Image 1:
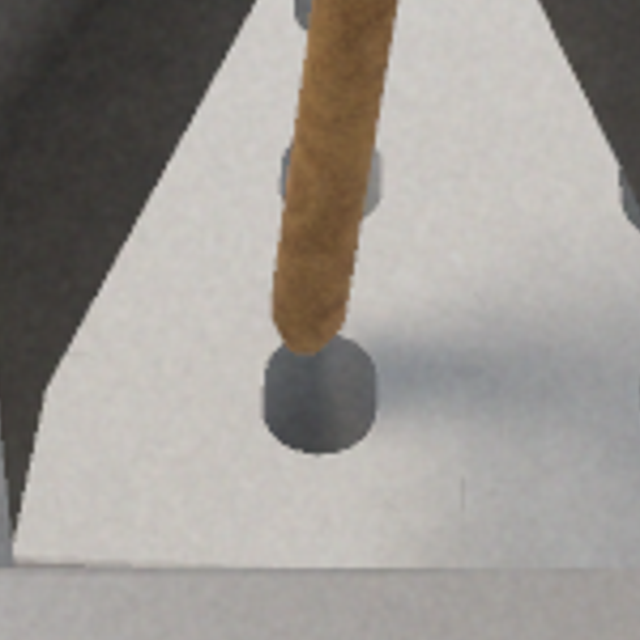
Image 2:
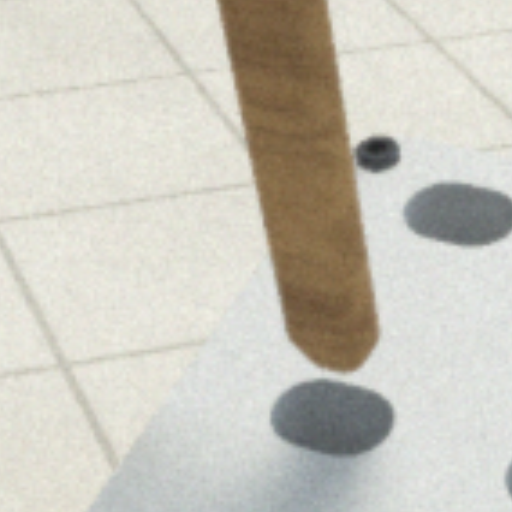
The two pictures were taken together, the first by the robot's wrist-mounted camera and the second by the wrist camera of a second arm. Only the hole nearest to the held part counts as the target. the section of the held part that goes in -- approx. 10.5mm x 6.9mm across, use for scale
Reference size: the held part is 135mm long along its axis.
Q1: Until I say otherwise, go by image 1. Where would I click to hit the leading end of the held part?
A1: (304, 328)

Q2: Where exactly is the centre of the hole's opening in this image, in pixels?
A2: (320, 391)

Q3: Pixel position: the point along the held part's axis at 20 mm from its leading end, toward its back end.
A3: (328, 171)

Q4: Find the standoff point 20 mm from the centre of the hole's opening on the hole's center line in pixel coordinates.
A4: (330, 240)

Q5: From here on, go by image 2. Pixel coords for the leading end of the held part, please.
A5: (337, 357)

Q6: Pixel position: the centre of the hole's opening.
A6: (332, 416)

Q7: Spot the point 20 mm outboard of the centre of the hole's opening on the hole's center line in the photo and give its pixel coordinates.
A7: (312, 282)

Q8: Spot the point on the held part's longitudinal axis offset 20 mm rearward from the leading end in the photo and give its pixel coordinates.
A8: (313, 224)

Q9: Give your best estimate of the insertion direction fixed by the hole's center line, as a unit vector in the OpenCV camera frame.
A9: [0.13, 0.66, 0.74]

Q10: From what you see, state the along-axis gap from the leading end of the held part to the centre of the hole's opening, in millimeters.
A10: 7.8

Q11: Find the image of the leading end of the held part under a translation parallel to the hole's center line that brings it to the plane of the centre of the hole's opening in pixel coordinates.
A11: (344, 407)

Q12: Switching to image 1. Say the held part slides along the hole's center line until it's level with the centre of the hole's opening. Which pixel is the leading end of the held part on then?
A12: (301, 384)

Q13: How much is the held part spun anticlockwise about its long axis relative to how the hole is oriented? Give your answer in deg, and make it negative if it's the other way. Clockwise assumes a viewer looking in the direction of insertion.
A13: -1

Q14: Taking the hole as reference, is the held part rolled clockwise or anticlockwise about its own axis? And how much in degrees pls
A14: 1° clockwise

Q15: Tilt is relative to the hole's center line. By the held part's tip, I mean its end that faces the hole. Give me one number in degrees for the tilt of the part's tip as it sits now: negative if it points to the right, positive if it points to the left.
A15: +4°

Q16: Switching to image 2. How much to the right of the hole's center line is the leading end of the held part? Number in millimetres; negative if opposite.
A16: 1.5

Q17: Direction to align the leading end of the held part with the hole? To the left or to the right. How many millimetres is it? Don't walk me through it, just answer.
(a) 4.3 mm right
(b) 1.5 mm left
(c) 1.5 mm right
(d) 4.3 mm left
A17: b
